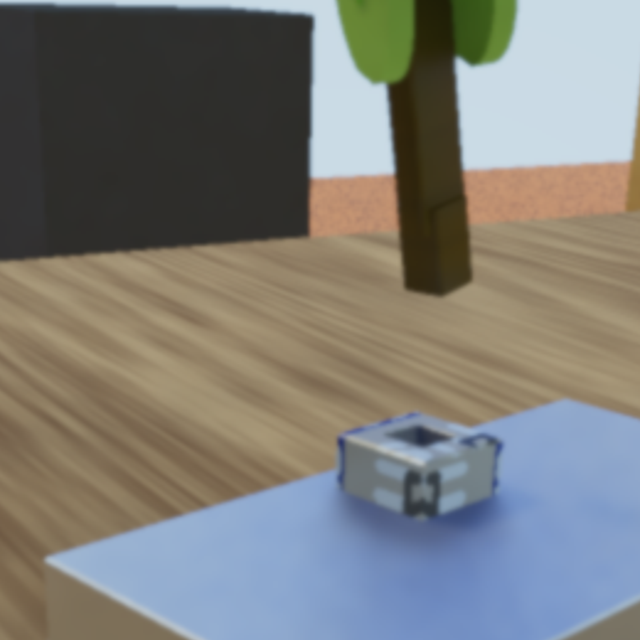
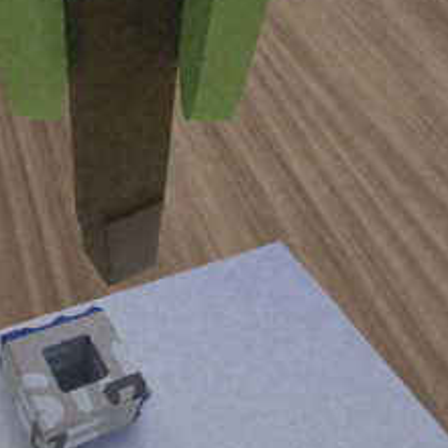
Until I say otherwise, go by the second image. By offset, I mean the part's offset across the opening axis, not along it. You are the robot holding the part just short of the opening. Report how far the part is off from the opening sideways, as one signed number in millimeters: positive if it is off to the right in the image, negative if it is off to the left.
+1.6 mm

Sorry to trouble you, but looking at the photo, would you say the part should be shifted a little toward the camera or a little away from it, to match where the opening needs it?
toward

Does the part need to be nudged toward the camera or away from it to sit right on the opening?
Toward it

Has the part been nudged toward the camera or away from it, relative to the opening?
Away from it

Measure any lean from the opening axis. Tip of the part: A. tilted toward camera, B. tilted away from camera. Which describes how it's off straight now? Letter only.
B

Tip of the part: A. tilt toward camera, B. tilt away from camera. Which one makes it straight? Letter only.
A

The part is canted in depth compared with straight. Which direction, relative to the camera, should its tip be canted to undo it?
Toward the camera

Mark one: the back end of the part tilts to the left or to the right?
left
